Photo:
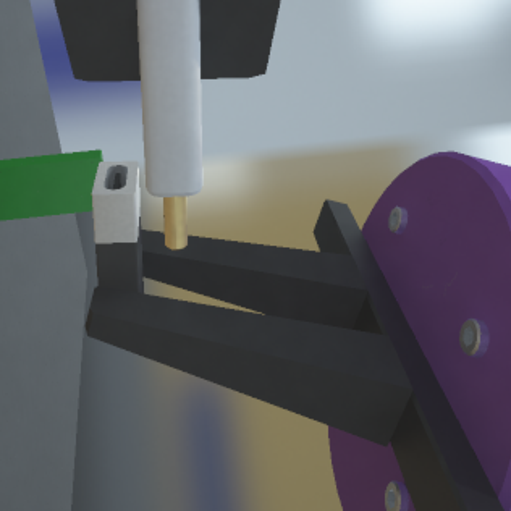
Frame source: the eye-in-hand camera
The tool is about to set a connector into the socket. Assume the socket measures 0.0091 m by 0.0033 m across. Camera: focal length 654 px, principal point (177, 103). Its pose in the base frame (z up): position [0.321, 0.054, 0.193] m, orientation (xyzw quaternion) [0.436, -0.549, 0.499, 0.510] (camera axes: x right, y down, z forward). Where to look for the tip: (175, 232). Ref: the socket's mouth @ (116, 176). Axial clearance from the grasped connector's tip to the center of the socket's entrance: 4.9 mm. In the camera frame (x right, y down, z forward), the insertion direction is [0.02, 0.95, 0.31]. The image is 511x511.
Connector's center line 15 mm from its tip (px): (171, 107)
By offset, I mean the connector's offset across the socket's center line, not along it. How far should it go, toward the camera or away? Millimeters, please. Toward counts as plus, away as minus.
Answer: -26.9 mm
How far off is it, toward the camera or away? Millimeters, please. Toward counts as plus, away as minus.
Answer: +26.9 mm
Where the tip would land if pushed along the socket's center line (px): (176, 269)
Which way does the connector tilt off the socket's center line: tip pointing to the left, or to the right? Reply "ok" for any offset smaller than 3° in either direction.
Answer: ok
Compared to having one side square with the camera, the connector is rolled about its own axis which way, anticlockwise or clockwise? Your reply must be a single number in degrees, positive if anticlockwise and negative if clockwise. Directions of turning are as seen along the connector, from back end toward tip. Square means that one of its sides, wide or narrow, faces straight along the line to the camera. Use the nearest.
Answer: 0
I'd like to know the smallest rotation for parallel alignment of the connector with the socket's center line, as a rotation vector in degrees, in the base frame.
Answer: [0, 0, 0]
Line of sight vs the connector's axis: 61°
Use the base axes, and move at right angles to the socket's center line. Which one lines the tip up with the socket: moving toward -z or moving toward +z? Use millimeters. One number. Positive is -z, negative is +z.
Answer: +8.1
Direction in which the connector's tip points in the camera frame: [0.03, 0.95, 0.31]
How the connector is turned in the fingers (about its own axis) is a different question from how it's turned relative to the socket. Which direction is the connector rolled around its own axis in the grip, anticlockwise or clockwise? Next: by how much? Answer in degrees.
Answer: 0°
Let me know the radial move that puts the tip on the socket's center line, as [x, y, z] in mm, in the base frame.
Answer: [5.7, -26.1, -8.1]
